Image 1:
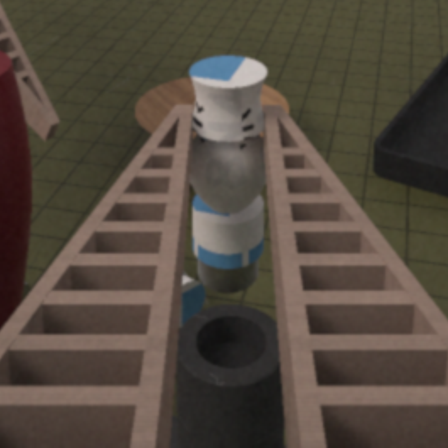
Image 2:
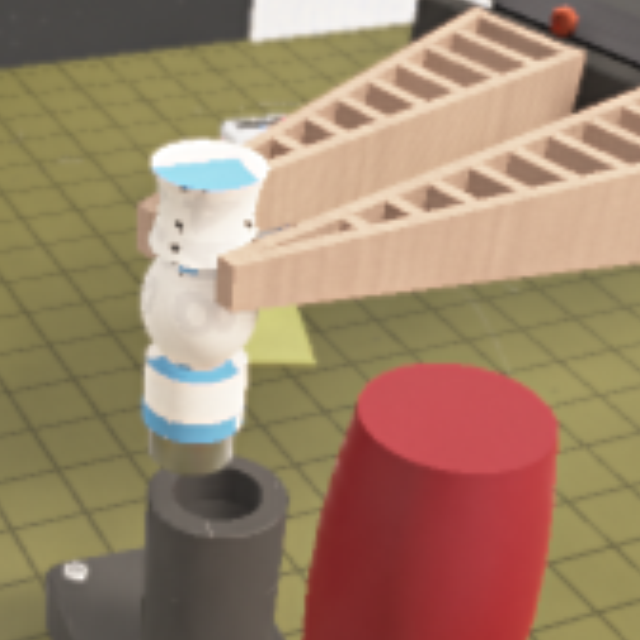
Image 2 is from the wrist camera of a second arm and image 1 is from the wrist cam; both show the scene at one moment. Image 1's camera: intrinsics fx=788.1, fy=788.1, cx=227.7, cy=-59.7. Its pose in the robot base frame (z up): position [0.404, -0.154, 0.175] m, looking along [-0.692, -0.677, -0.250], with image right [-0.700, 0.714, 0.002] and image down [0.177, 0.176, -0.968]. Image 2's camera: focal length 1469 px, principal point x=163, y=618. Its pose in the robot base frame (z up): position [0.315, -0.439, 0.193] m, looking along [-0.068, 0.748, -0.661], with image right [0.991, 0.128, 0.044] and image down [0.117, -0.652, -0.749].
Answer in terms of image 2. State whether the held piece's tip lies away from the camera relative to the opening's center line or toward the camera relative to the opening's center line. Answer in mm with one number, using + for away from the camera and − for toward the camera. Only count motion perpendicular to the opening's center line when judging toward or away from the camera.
-5.0
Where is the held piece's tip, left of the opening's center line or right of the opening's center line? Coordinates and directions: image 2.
Left
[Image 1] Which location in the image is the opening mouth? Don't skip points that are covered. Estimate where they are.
x=231, y=340
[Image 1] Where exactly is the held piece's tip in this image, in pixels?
x=228, y=273
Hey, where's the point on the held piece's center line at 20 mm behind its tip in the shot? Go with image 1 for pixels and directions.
x=228, y=189
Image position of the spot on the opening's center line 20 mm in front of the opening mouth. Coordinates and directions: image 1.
x=231, y=256
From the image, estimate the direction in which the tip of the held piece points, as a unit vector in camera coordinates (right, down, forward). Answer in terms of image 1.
[0.00, 0.97, 0.25]
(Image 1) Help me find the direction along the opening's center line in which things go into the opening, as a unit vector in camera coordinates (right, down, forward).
[0.00, 0.97, 0.25]
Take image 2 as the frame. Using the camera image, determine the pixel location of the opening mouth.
x=218, y=492
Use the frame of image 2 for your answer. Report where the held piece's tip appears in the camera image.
x=190, y=452
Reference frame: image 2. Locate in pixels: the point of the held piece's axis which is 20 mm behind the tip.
x=197, y=338
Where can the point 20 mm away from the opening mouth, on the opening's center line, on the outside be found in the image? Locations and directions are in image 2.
x=227, y=386
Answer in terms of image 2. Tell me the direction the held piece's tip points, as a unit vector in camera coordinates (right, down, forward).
[-0.04, 0.75, 0.66]
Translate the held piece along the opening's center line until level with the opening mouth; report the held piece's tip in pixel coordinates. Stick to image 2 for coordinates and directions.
x=186, y=509
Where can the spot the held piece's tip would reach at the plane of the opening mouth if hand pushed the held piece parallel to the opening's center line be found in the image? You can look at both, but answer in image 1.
x=228, y=317
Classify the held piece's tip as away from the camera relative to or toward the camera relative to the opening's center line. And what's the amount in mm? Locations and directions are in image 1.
Away, 6.9 mm
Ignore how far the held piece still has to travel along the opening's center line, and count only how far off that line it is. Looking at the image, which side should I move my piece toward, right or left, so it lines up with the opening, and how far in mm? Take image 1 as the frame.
Right, 0.7 mm
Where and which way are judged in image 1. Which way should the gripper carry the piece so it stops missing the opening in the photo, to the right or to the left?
It should carry it to the right.
